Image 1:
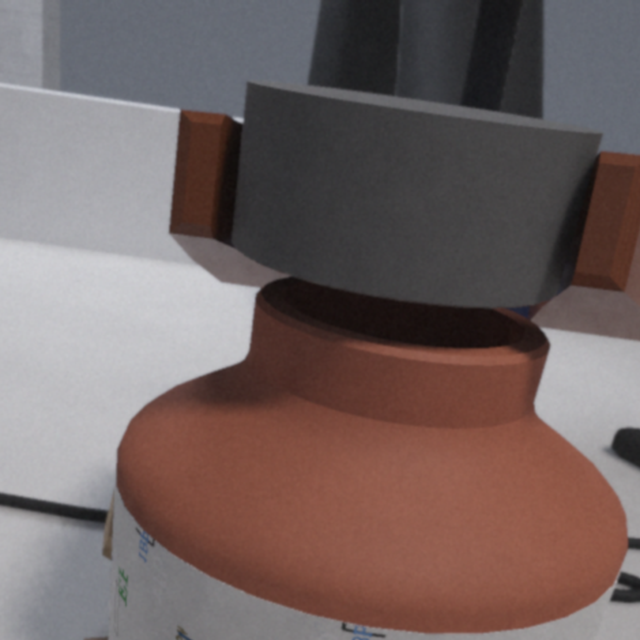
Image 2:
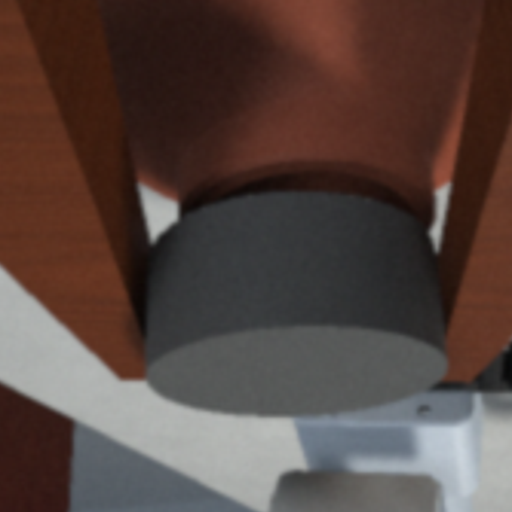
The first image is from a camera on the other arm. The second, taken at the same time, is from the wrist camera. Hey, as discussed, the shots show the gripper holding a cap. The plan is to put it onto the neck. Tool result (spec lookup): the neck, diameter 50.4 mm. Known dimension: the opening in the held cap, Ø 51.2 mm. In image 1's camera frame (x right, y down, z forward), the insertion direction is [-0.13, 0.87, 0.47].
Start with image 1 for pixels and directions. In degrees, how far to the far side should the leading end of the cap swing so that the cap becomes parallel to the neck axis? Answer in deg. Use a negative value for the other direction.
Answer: -1
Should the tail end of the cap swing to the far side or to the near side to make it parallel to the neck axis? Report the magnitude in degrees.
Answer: far side, 1°
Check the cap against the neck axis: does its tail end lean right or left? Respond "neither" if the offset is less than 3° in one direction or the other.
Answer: neither
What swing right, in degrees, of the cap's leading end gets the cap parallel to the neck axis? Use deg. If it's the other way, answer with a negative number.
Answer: 0
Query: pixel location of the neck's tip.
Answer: (402, 310)
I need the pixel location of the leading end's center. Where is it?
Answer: (392, 261)
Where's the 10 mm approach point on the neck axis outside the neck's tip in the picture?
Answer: (414, 249)
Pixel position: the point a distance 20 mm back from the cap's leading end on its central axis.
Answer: (417, 130)
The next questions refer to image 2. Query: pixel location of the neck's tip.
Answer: (308, 229)
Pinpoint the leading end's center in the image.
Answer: (293, 262)
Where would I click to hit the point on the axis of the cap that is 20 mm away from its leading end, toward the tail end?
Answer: (297, 361)
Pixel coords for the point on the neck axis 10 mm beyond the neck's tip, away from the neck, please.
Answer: (310, 275)
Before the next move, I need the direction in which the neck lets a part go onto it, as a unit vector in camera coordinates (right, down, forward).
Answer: [-0.05, -0.94, 0.35]
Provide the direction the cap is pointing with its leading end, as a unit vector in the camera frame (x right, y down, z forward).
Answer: [-0.05, -0.94, 0.33]
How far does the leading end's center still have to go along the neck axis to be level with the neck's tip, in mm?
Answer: 7.5 mm
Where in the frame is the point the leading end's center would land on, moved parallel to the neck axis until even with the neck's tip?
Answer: (291, 228)
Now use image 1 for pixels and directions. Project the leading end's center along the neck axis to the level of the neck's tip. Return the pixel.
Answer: (384, 305)
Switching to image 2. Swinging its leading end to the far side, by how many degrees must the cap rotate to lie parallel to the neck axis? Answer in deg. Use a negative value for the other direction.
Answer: 1
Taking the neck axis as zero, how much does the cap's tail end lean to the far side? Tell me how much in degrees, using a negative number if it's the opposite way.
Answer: 1
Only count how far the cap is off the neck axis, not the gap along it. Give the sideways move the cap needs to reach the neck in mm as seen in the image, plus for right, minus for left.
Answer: +3.2 mm
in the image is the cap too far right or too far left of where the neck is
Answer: too far left
